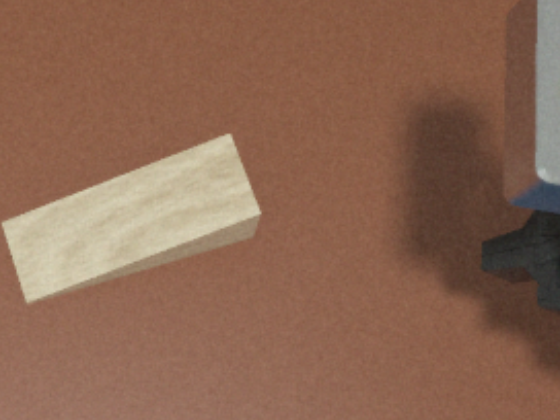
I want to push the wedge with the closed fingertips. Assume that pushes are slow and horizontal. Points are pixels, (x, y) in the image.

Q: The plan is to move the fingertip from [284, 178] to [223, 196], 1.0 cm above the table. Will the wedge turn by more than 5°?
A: No
